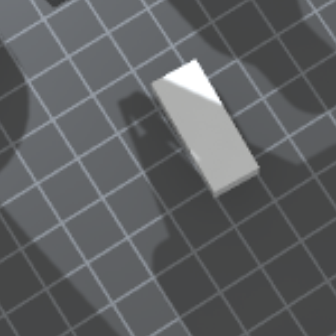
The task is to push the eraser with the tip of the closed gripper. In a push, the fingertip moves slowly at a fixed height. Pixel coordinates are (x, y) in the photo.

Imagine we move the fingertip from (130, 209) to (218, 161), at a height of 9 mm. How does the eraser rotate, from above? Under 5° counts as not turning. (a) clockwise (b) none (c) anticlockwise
c
